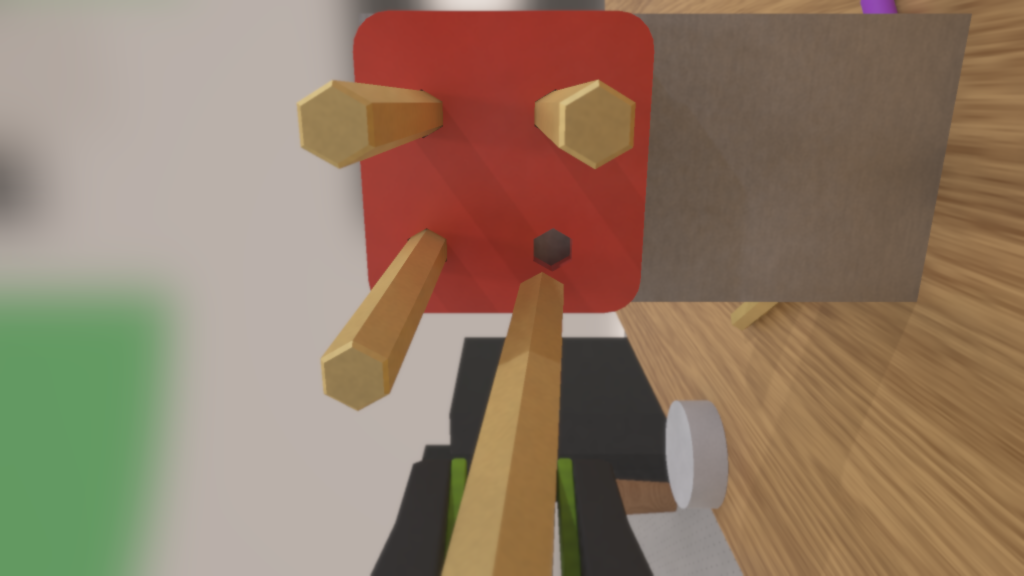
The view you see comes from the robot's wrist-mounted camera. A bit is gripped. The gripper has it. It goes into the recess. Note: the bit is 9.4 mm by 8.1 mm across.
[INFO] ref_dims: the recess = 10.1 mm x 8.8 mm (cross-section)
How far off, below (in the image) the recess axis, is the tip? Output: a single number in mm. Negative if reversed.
3.1

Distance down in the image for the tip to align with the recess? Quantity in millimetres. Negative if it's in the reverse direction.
-3.1

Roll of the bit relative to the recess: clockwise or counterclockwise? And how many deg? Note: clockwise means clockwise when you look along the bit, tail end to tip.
0°

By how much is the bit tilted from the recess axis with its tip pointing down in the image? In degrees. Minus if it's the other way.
-1

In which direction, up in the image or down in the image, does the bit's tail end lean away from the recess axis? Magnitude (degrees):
Down, 1°

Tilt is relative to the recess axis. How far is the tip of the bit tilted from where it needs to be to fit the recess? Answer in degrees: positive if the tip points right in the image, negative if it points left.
+5°

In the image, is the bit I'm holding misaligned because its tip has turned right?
Yes

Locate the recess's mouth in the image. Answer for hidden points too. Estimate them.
(552, 250)

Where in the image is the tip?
(542, 295)

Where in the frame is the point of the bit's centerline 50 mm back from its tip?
(522, 427)

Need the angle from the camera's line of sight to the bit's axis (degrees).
18°

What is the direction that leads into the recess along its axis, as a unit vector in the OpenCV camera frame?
[0.00, -0.28, 0.96]

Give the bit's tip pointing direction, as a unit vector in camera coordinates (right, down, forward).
[0.09, -0.29, 0.95]

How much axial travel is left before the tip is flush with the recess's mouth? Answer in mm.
Hard to tell from nearly end-on: about 19 to 34 mm. A look from the side would help.

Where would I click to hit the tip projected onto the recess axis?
(560, 279)

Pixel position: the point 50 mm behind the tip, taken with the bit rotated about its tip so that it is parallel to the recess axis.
(562, 423)
